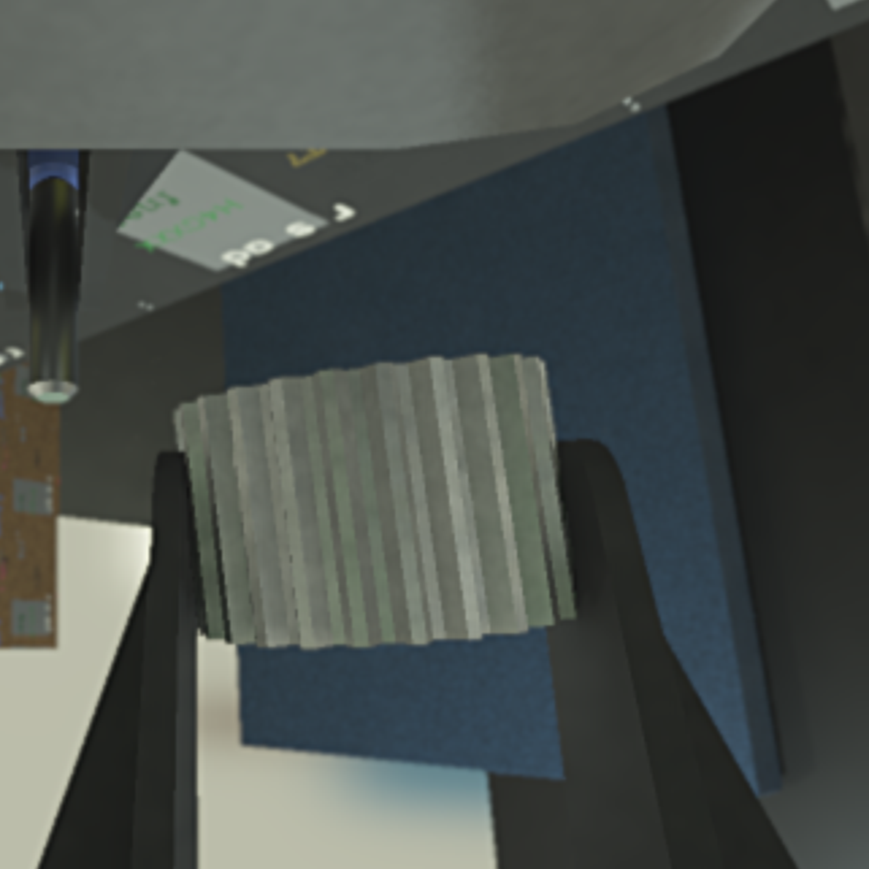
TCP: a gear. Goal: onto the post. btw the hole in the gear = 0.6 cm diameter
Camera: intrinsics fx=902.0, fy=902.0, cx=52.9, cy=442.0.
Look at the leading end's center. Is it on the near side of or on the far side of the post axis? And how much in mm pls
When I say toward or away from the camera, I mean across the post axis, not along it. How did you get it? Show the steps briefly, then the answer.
Leading end at (347, 391), post at (53, 397)
Gap along the axis ≈ 5.7 mm
Pushed straight on, it lands at (341, 329)
Its miss has a component of 52.6 px to the near side
Scale that way ≈ 3.71 px/mm
Offset = 52.6 / 3.71 = 14.2 mm
Answer: near side, 14.2 mm
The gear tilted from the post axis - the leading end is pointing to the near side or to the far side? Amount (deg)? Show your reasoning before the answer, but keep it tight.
If it were straight, the gear would be seen about 72° from end-on
It's seen about 83° from end-on
Its back end leans 83 - 72 = 11° to the far side, so its leading end points to the near side
Answer: near side, 11°
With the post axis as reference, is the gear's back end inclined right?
yes
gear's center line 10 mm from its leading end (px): (363, 510)
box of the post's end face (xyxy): [37, 392, 68, 402]
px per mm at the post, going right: 9.4
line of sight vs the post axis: 71°
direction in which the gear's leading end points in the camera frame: [-0.10, -0.99, 0.10]
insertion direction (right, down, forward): [0.00, -0.96, 0.28]
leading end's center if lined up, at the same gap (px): (53, 449)
